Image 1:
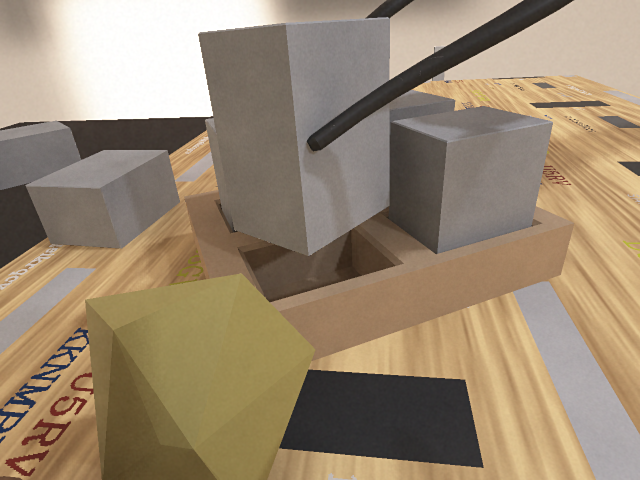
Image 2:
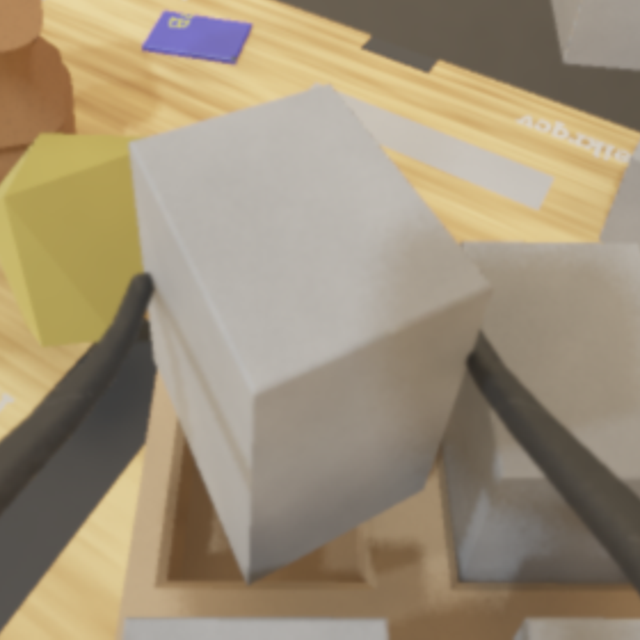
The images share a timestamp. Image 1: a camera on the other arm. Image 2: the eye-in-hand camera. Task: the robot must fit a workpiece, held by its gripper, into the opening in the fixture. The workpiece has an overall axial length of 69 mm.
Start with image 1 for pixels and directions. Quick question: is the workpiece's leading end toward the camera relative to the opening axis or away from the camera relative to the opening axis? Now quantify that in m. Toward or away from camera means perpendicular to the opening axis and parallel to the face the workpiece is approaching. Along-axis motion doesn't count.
0.0028 m away
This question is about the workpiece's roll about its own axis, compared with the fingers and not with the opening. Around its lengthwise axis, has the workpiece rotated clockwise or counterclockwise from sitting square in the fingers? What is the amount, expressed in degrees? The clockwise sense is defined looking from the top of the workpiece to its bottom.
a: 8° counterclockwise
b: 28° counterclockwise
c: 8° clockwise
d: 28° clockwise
b
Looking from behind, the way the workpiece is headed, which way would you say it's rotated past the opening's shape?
Counterclockwise.
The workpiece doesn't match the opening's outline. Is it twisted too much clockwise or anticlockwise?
anticlockwise
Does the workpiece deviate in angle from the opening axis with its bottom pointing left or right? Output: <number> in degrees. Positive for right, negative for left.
+1
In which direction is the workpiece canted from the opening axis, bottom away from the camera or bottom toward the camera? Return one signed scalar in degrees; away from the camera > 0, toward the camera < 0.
-2
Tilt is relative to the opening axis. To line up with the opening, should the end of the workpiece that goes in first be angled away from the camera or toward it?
away
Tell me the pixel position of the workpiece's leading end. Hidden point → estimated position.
(314, 218)
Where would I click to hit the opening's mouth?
(315, 255)
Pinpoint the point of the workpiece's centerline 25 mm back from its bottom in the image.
(308, 157)
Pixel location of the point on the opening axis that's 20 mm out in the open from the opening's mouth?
(312, 210)
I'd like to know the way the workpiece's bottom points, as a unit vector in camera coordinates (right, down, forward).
[0.07, 0.89, 0.45]
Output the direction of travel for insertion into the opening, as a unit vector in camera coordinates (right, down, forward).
[0.06, 0.87, 0.48]
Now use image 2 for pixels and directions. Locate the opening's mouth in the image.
(271, 450)
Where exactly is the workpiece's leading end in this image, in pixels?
(282, 423)
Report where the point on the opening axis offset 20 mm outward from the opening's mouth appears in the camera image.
(270, 405)
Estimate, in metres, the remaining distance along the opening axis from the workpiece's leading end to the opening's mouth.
0.0153 m
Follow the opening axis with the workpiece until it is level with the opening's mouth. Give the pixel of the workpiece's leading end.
(282, 456)
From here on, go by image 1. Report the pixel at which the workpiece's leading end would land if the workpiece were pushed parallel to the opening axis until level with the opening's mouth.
(316, 251)
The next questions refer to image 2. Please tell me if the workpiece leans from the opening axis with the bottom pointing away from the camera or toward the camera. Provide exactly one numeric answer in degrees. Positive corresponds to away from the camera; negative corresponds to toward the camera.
0
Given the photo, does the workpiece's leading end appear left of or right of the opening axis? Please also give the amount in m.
0.0024 m right
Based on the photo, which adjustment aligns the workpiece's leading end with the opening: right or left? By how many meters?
0.0024 m left
